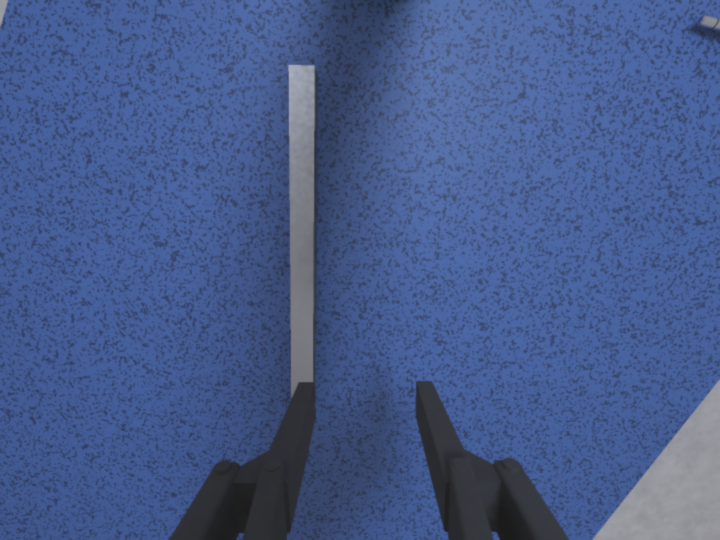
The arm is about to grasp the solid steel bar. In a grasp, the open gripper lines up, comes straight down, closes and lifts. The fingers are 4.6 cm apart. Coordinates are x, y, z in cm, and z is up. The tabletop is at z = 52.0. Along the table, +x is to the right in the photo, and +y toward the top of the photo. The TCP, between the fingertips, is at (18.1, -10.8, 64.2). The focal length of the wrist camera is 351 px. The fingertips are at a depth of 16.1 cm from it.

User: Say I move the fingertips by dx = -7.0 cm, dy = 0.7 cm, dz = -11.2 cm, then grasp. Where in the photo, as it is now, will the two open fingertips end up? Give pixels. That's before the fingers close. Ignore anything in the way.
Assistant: (243, 309) and (303, 309)

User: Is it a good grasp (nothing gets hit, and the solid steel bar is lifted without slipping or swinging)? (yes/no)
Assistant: no

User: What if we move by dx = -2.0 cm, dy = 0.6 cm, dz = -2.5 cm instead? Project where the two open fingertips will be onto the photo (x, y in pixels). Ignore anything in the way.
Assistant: (283, 363) and (371, 362)

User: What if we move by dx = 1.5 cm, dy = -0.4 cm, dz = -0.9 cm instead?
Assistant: (348, 396) and (443, 396)

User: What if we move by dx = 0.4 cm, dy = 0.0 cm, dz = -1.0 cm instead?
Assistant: (327, 387) and (421, 386)

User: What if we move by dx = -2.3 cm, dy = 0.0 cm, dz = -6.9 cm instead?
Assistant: (293, 340) and (364, 339)
